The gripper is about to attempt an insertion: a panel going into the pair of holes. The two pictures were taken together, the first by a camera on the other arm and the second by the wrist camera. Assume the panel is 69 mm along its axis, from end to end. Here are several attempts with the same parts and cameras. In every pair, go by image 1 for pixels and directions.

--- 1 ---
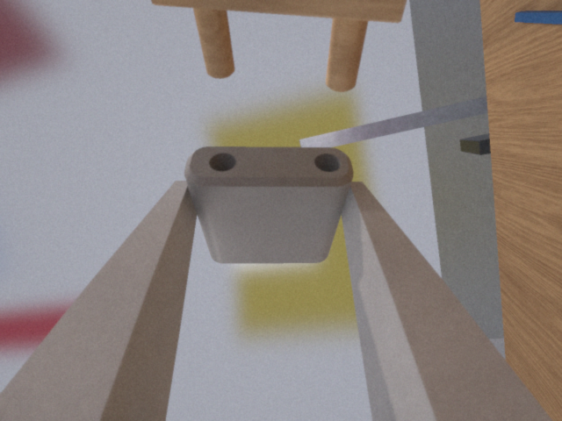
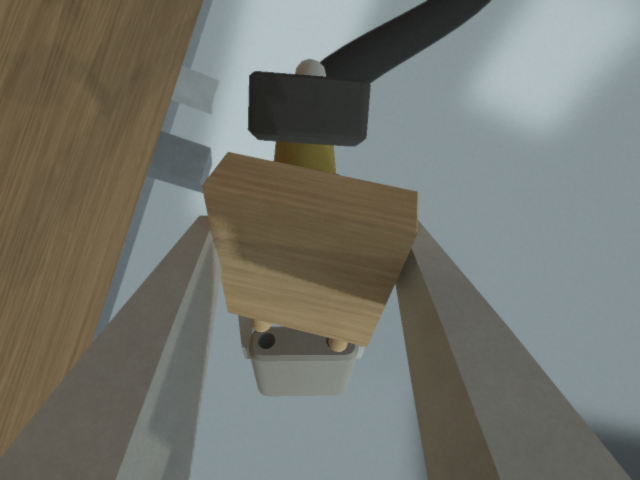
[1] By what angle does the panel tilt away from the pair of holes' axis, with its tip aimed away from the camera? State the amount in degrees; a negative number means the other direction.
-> 0.0
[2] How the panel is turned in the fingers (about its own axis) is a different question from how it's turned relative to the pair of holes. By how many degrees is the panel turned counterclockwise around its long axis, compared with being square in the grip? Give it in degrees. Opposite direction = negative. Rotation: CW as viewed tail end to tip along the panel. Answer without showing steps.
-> -14.2
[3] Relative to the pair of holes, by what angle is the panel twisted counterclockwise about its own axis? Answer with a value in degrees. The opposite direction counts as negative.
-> -14.2
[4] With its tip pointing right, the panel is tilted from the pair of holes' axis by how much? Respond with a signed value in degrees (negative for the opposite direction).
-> +2.4
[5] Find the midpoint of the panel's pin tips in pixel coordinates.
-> [278, 78]
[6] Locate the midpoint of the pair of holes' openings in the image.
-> [275, 162]
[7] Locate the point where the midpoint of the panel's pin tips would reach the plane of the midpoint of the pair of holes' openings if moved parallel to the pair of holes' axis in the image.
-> [277, 145]

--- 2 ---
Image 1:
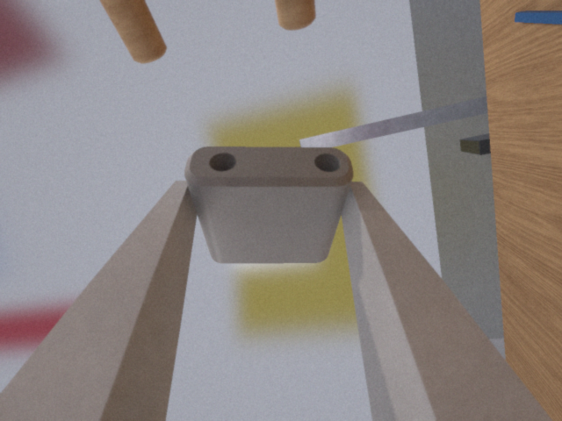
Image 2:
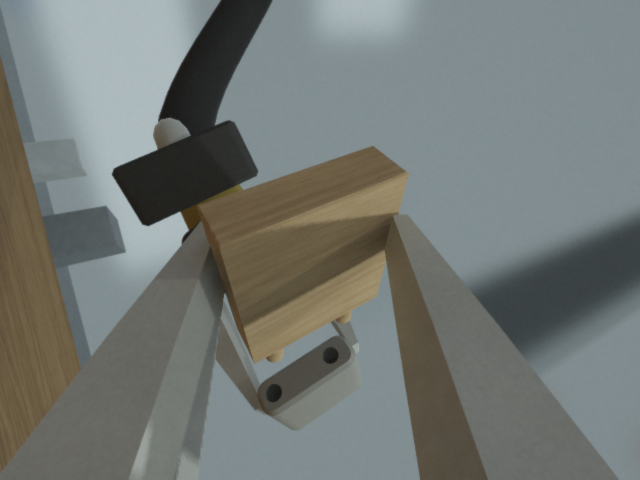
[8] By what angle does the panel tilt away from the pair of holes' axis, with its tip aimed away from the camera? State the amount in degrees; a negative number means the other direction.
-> -1.1
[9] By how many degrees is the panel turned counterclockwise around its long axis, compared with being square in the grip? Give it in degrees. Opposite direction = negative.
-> +29.9
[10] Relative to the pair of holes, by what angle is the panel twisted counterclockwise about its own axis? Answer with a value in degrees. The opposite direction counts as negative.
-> +1.5
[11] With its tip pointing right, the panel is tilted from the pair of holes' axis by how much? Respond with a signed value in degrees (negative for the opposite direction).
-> +12.1
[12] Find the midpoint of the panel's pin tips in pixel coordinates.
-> [222, 40]
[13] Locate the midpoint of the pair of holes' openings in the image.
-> [275, 162]
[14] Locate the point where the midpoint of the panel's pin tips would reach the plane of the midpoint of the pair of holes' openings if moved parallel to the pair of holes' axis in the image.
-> [237, 162]

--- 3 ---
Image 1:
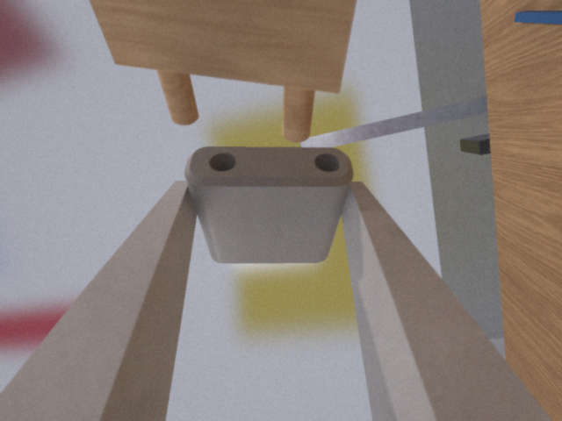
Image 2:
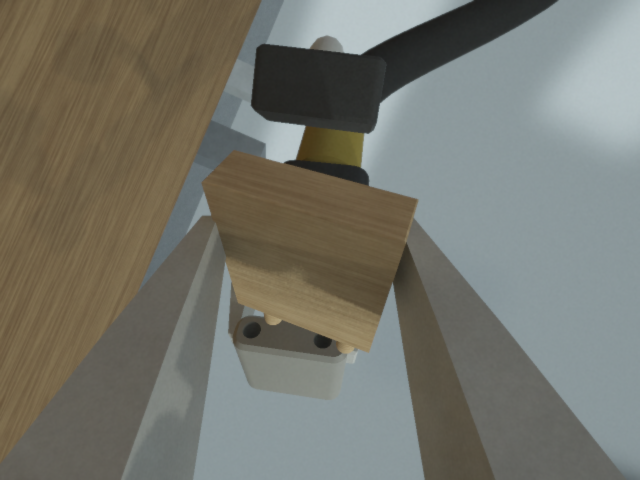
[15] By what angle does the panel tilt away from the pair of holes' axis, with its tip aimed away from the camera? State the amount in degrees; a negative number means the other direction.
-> -1.5
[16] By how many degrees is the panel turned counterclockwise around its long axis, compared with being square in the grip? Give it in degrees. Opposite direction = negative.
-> -23.2
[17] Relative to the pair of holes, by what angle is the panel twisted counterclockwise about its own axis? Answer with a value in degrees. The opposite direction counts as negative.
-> -13.7
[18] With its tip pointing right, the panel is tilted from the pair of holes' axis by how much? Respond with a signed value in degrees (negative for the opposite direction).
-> +0.4
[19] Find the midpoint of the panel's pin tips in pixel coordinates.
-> [239, 127]
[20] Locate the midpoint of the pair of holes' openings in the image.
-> [275, 162]
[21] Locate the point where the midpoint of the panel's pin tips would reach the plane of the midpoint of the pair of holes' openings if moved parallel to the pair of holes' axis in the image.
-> [242, 156]

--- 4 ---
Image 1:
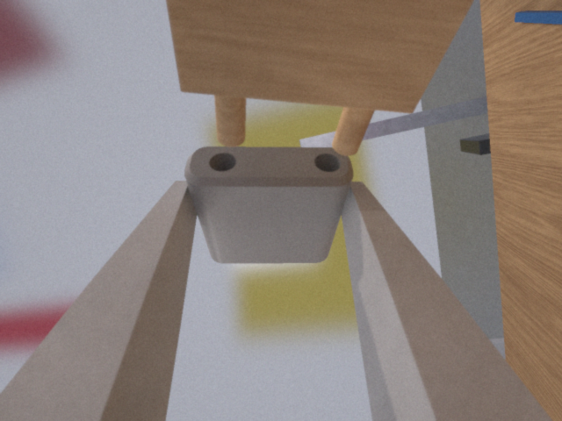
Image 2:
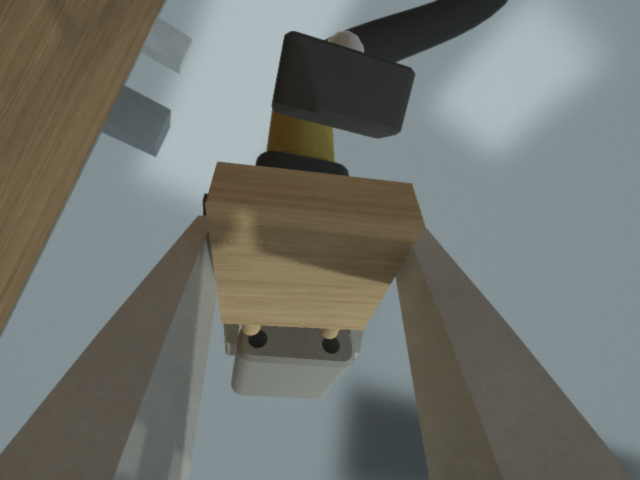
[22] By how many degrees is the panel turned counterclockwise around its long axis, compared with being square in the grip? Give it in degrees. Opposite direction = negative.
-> -0.3
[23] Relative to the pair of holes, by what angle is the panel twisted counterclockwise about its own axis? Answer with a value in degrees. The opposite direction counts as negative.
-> 0.0
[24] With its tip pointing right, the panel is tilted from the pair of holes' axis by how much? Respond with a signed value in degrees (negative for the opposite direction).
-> -5.1
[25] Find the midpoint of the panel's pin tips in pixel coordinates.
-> [288, 144]
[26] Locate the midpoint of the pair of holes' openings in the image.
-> [275, 162]
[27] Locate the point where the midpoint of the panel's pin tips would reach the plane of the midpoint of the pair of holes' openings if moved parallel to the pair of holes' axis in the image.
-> [287, 165]

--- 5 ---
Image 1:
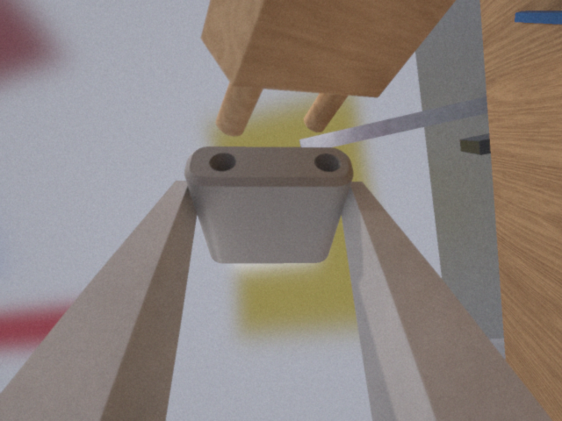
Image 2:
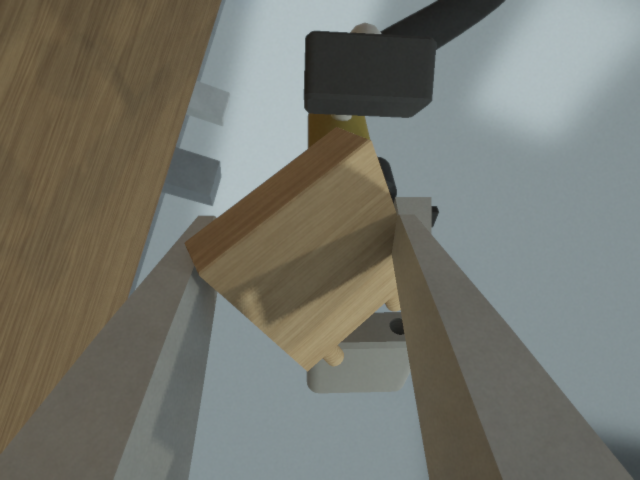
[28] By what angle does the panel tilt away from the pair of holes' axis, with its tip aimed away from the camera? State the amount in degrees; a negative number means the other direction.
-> -1.3
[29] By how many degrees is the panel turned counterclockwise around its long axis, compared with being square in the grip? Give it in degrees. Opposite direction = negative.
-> +31.8
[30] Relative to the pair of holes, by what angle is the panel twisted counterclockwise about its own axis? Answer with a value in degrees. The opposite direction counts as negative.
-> +31.7
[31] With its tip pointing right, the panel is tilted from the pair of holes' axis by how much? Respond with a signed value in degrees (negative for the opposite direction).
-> -24.1
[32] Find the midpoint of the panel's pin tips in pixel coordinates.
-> [275, 126]
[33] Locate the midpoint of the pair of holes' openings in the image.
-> [275, 162]
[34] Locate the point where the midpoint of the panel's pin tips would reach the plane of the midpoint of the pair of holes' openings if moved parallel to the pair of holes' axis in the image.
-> [275, 148]

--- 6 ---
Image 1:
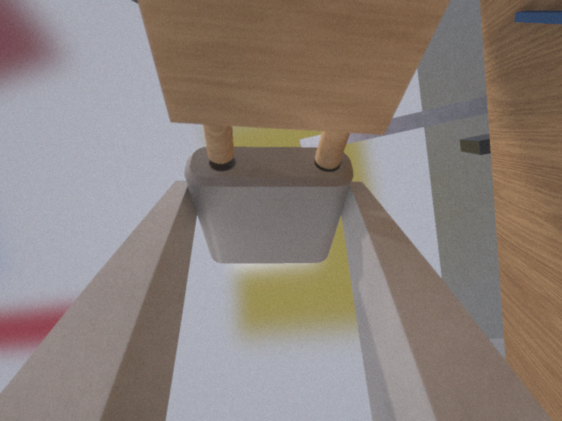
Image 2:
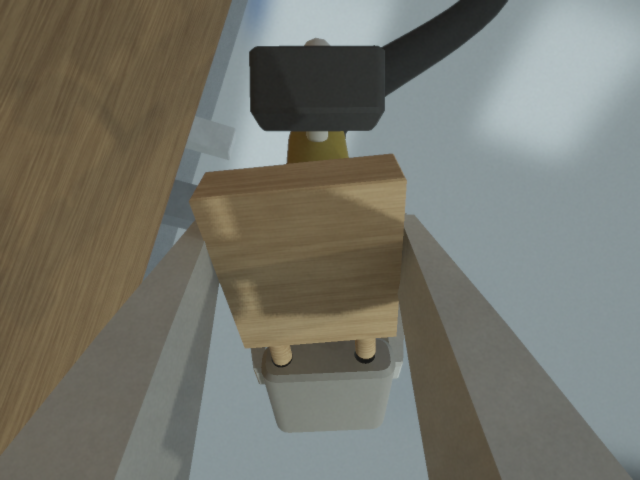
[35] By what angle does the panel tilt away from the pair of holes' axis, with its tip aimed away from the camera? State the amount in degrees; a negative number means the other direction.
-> +3.5
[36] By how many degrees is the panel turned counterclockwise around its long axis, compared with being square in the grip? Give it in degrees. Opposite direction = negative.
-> -0.5
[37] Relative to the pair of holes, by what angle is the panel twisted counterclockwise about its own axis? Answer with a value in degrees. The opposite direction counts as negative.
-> 0.0
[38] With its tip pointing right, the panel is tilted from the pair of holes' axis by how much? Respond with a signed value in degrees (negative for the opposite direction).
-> -3.5
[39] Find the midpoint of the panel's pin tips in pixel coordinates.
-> [274, 158]
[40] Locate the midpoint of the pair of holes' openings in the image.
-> [275, 162]
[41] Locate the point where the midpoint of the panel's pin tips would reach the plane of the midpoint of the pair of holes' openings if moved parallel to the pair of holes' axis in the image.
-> [274, 161]
